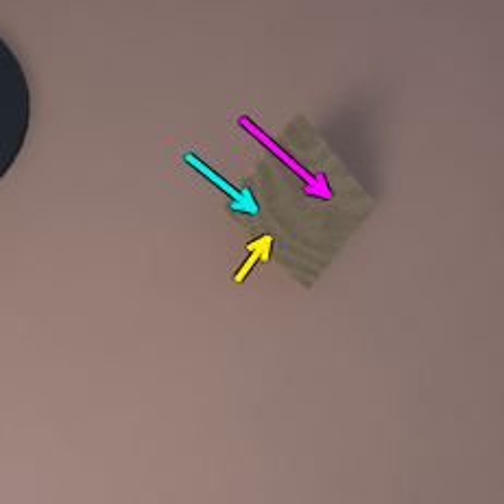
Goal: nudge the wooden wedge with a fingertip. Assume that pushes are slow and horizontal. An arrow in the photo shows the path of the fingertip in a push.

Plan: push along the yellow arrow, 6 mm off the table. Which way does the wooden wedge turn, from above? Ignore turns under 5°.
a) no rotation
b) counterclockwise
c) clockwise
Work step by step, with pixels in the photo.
The push goes from [237, 279] to [267, 238].
In the photo, it goes mostly up.
The center of mass is at [290, 199]. Projected to the push's height, it's at [290, 204].
The push's line passes through the center of mass.
Pushing up, through the center of mass, slides it with almost no turn.
Answer: a
